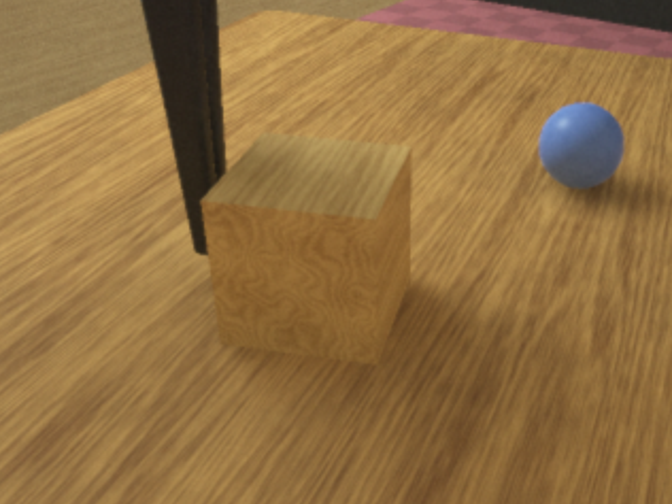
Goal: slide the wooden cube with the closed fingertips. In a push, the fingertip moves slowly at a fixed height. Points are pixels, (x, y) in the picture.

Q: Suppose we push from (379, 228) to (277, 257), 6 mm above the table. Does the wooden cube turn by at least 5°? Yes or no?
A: Yes
